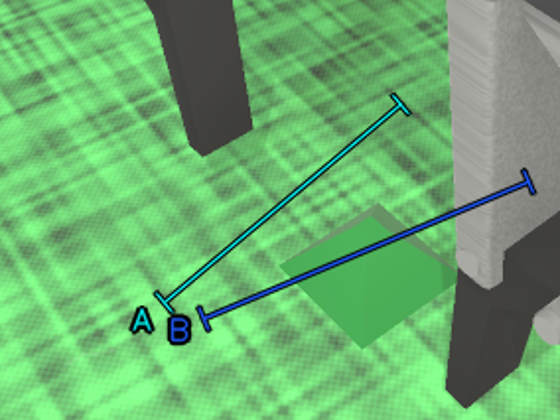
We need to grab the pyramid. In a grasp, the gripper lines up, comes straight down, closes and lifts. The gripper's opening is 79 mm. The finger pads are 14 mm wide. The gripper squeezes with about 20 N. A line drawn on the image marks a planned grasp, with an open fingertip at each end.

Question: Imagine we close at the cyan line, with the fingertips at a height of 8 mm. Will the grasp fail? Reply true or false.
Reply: true
